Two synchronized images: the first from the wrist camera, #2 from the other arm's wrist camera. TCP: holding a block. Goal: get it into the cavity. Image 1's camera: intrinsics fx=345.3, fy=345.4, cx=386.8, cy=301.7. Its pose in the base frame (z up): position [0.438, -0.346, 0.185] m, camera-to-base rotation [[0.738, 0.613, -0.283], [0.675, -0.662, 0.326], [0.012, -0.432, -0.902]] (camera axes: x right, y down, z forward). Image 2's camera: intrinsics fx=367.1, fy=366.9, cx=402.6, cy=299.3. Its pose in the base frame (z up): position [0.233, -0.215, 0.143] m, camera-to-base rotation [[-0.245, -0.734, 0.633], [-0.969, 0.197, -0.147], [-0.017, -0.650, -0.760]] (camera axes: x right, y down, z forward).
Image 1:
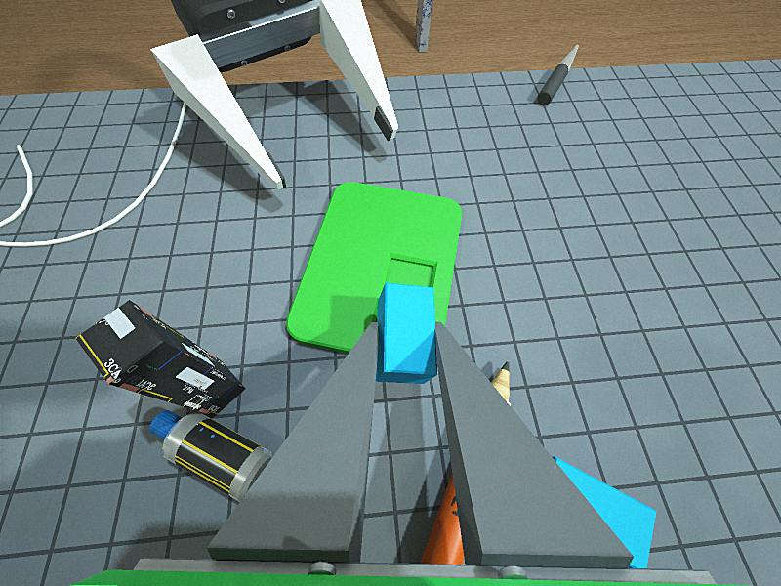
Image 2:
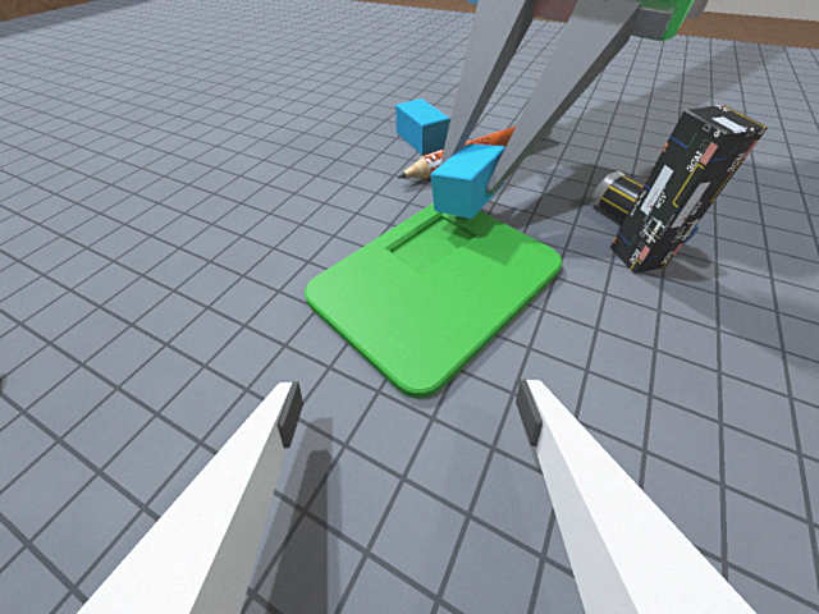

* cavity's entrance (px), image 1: x=405, y=291
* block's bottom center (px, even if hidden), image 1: x=399, y=341
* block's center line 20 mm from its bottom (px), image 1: x=408, y=328
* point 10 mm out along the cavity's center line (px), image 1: x=406, y=283
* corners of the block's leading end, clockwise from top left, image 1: x=378, y=303, x=419, y=306, x=421, y=382, x=376, y=380
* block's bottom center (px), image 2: x=470, y=198
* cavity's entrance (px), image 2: x=433, y=239
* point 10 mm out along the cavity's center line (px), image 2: x=434, y=225
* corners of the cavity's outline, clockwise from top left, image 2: x=388, y=248, x=442, y=212, x=477, y=232, x=423, y=271
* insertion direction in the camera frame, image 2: [0.02, 0.65, 0.76]
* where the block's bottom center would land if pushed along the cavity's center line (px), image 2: x=468, y=212
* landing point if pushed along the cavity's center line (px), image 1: x=398, y=347

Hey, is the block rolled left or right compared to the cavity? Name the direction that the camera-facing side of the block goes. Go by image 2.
right

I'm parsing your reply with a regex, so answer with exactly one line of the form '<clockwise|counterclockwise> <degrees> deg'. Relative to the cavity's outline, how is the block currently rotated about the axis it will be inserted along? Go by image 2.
counterclockwise 11 deg

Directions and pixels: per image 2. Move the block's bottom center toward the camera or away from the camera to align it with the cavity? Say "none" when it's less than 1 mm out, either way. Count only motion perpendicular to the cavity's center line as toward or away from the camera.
toward

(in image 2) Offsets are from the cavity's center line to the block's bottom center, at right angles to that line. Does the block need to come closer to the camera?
Yes.

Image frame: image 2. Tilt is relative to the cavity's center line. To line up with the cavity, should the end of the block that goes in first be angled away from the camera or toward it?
away

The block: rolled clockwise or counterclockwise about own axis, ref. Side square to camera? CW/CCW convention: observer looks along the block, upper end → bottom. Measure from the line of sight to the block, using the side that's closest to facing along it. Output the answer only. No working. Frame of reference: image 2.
clockwise

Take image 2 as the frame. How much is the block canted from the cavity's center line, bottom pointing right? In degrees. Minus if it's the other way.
+8

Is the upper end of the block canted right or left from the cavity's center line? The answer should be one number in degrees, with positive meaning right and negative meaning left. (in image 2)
-8
